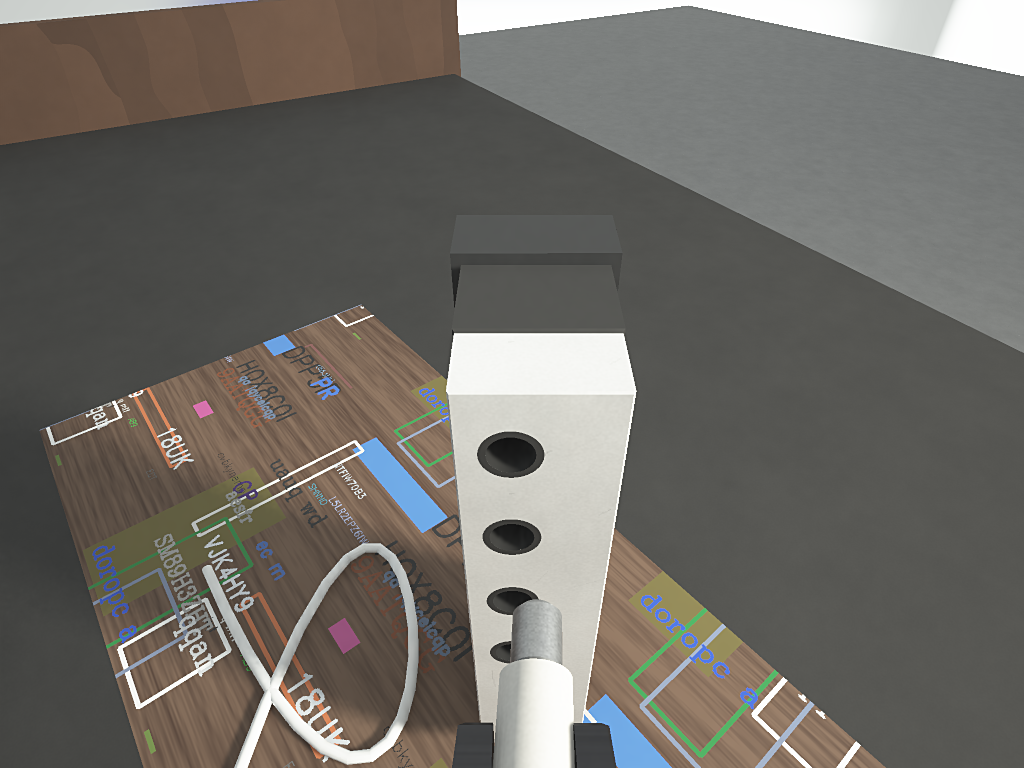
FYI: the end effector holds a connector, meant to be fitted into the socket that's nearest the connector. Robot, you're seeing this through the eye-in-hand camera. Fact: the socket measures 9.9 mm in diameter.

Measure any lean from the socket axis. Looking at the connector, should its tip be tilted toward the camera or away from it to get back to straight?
toward
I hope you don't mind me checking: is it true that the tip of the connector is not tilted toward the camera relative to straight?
Yes
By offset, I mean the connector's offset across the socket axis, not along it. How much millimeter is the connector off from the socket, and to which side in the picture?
5.3 mm to the right
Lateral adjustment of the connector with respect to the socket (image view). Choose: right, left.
Left
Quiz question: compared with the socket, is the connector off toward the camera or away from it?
Toward it
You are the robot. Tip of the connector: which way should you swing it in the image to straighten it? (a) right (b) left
b
